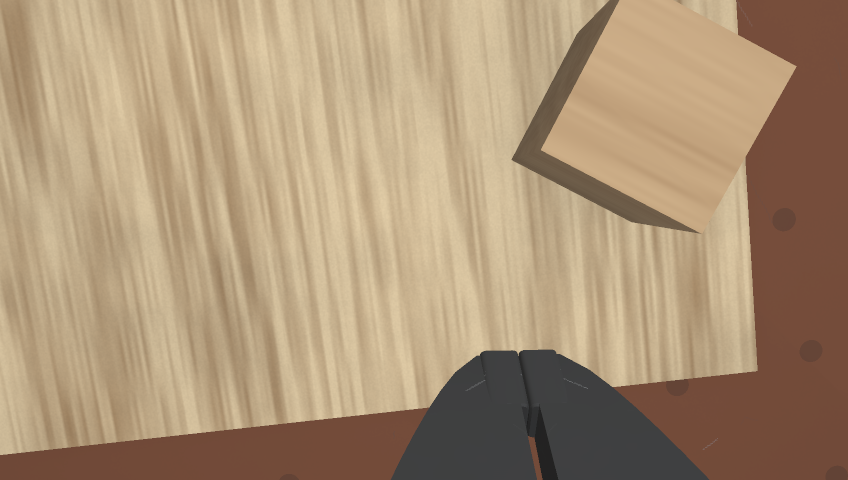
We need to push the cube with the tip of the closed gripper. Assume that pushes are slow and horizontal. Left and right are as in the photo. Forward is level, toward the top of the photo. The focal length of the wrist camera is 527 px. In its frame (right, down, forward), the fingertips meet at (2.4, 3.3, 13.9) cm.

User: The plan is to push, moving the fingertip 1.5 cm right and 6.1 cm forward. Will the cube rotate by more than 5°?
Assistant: Yes.

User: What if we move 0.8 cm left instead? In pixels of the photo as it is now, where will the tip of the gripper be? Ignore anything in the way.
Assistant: (486, 365)

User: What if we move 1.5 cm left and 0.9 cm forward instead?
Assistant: (460, 333)

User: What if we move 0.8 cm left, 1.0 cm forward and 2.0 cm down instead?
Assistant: (480, 311)

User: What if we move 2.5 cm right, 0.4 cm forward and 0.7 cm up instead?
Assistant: (623, 361)
